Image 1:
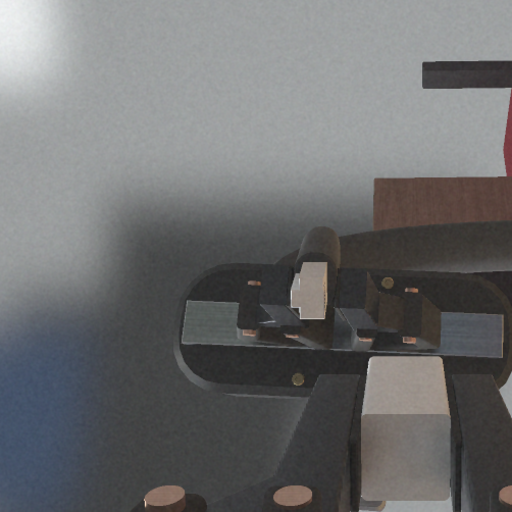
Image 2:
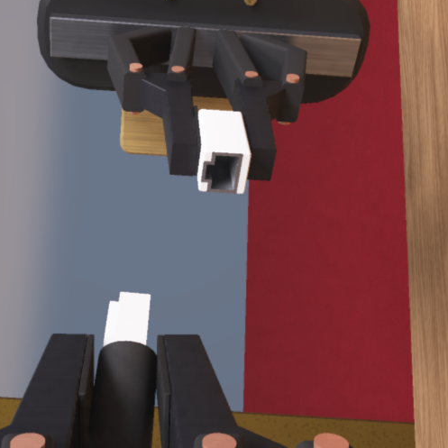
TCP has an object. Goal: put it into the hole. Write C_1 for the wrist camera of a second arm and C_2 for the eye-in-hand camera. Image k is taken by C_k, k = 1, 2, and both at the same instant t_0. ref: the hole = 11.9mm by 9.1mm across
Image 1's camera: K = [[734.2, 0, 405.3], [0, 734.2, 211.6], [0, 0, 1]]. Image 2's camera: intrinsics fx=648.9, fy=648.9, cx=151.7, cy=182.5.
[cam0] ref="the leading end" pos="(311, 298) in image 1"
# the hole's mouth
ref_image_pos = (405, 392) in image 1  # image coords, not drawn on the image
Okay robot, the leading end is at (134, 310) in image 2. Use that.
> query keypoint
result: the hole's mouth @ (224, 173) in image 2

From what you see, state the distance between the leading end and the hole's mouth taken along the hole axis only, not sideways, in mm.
55.7 mm

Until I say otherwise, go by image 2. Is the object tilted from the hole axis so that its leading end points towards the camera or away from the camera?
towards

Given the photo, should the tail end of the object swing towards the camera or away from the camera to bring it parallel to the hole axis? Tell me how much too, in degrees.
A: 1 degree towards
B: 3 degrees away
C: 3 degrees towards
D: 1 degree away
C

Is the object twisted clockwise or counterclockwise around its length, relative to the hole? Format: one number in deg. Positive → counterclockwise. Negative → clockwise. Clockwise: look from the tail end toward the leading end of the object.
0

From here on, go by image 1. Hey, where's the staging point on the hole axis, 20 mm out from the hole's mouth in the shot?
(405, 355)

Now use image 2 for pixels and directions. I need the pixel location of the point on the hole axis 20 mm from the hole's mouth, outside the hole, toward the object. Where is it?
(231, 213)

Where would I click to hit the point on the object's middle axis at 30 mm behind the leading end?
(120, 431)

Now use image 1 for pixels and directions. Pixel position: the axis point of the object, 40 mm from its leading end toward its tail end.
(320, 256)

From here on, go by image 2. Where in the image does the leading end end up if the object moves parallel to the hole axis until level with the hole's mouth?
(139, 175)

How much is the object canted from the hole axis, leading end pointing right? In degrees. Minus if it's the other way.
4

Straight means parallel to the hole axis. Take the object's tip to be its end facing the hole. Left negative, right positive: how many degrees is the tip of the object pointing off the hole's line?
4°

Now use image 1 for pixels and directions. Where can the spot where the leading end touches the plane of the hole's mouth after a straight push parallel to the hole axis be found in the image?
(274, 378)

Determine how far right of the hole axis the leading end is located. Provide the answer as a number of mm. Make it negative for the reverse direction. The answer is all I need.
-25.0

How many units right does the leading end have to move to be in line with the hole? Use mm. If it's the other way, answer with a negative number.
25.0
